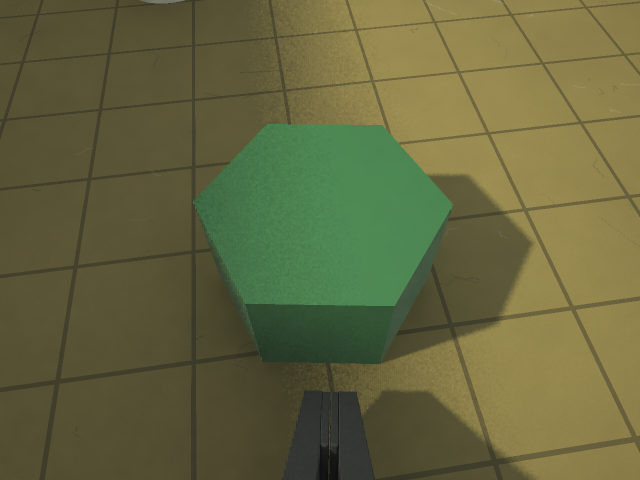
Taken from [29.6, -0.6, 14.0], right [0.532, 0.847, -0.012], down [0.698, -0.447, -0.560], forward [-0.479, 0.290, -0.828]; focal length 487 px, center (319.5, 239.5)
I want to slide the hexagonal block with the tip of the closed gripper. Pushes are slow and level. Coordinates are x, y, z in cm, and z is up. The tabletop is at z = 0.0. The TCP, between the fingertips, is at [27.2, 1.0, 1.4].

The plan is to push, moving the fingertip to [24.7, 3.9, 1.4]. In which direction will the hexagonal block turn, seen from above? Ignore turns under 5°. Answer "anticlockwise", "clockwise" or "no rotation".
anticlockwise

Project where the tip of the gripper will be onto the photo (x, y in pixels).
[366, 297]

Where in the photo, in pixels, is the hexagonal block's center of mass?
[322, 242]
